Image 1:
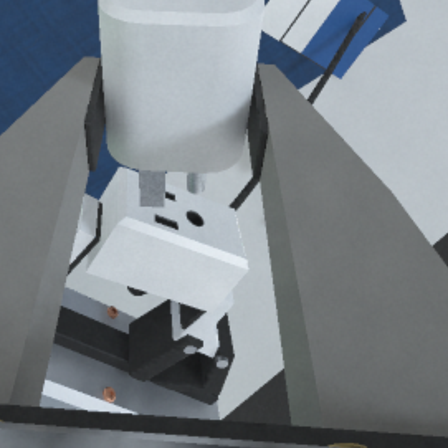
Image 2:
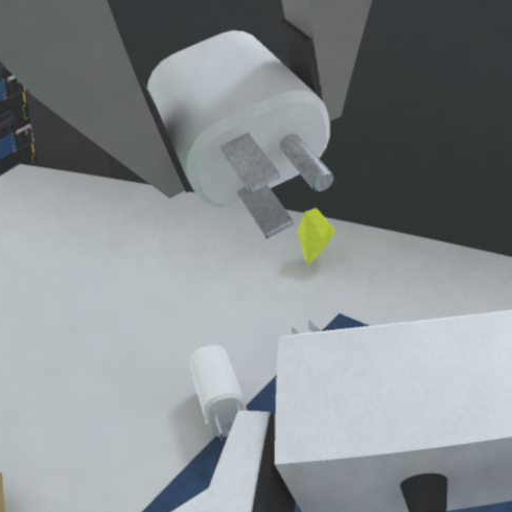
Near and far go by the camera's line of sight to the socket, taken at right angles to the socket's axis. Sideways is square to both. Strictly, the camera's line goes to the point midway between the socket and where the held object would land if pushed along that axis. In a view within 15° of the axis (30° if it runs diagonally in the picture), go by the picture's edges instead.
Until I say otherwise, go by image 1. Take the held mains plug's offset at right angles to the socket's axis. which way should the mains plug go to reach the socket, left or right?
right
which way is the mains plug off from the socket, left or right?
left
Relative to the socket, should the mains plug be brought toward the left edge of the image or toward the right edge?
It should be brought toward the right edge.
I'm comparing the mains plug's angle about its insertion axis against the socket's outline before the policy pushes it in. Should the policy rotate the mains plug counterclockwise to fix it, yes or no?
Yes.
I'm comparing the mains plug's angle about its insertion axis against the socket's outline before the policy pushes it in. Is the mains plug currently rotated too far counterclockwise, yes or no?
No.
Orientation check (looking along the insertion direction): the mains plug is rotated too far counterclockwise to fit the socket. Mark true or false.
False
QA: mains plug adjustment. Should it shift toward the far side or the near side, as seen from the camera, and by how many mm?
Far side, 26.7 mm
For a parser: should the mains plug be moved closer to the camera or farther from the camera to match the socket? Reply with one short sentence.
It should be moved farther from the camera.
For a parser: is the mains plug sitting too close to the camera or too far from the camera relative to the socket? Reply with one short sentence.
It is too close to the camera.
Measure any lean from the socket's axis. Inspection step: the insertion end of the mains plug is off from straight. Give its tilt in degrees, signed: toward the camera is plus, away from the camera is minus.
-20°
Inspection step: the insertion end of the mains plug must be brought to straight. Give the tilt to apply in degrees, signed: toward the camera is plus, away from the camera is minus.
20°
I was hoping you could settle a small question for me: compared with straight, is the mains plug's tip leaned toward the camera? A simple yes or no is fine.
No
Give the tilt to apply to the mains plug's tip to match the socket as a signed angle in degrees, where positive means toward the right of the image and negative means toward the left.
-21°
